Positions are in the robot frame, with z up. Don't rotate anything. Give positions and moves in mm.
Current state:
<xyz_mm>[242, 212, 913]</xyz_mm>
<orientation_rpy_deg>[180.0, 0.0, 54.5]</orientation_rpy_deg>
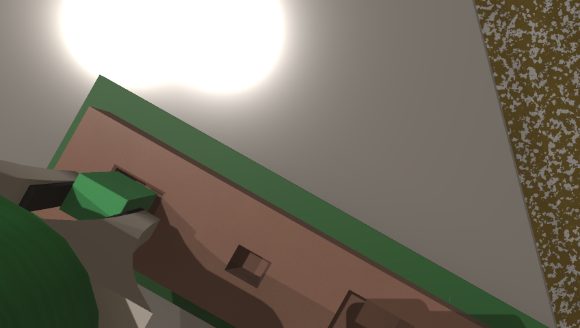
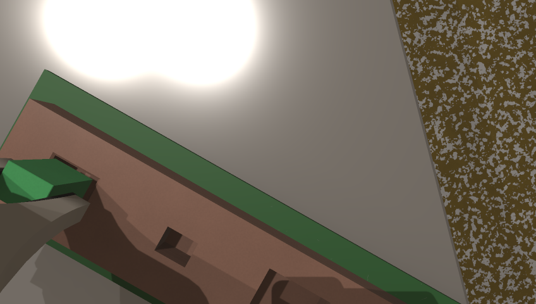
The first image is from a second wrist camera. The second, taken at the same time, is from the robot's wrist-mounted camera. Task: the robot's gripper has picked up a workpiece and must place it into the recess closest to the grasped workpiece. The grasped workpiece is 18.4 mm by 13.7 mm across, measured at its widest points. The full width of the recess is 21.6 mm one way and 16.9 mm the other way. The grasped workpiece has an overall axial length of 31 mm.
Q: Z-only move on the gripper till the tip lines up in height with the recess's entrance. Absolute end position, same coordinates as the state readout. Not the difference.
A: [242, 212, 913]
